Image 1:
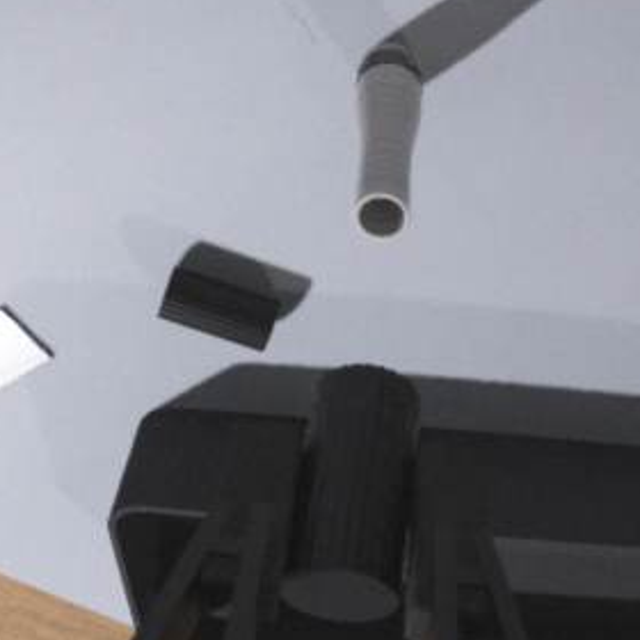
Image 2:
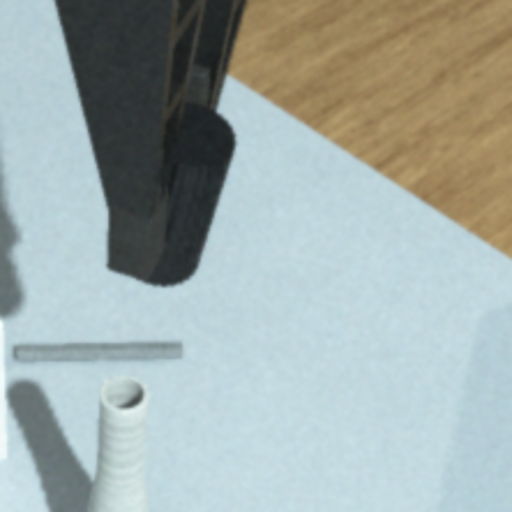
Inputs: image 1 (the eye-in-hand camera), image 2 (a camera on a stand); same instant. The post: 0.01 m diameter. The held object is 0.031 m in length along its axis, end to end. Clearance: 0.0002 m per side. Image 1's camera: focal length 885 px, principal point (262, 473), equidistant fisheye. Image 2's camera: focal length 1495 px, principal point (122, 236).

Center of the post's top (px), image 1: (381, 217)
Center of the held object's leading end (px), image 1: (367, 398)
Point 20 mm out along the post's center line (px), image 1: (377, 283)
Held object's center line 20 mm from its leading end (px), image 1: (350, 518)
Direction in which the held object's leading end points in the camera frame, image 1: [0.18, -0.83, 0.53]
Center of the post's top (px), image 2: (124, 393)
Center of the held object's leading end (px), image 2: (158, 254)
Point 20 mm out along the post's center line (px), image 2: (127, 325)
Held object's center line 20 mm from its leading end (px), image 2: (178, 180)
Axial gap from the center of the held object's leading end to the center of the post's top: 40.8 mm
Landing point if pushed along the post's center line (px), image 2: (148, 400)
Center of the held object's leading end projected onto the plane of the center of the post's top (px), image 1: (379, 242)
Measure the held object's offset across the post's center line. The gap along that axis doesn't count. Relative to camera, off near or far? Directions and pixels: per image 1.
Far
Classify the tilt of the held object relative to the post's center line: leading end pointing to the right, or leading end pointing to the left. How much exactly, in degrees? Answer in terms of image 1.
Right, 2.8°
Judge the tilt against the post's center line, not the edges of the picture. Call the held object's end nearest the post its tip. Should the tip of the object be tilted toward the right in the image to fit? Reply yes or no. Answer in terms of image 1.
no
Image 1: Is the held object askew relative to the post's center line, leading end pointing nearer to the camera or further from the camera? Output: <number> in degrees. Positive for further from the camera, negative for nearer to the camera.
-9.0
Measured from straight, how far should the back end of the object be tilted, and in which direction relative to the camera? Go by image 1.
9.0°, toward the camera
